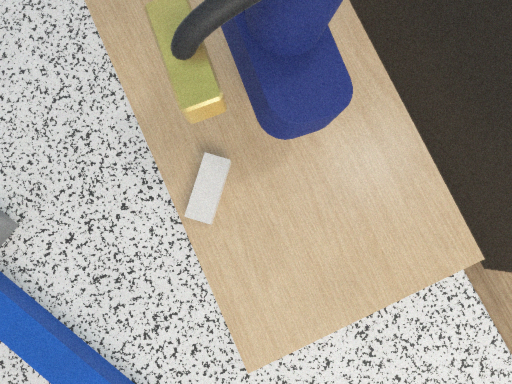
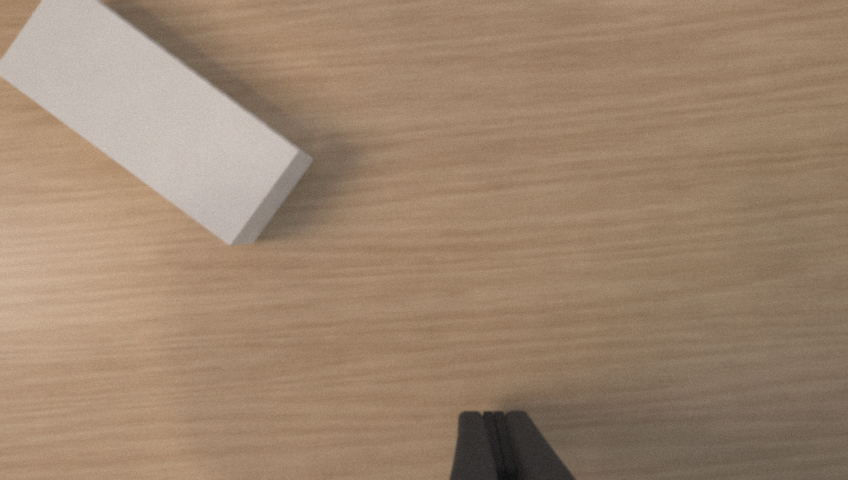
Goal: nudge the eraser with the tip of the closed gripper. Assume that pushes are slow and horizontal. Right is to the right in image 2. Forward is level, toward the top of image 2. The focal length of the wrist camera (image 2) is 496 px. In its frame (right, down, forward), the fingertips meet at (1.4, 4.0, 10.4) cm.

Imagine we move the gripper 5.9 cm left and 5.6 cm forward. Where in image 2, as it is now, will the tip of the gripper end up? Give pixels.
(211, 164)

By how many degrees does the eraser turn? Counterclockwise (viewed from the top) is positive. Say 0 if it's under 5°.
0
